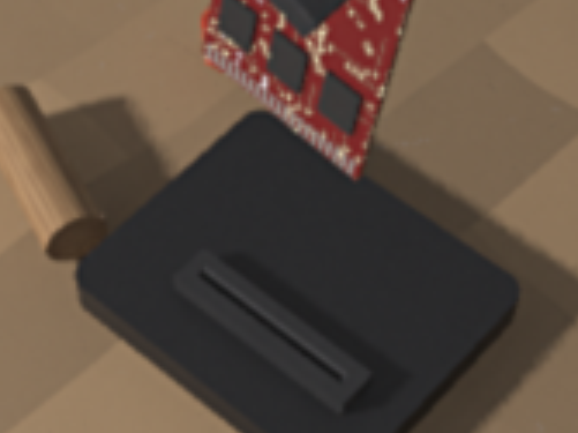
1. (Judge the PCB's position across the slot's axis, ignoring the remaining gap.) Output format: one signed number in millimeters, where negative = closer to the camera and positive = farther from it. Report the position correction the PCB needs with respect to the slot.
-1.6
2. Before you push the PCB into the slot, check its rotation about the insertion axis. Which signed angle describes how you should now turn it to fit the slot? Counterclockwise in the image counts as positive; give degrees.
+4°
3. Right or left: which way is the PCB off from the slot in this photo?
It's off to the right.
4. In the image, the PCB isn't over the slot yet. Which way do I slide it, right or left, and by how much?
Left, 1.6 mm
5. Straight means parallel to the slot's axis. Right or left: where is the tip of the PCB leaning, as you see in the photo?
left
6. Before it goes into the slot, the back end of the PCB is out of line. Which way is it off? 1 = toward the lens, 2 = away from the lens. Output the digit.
2
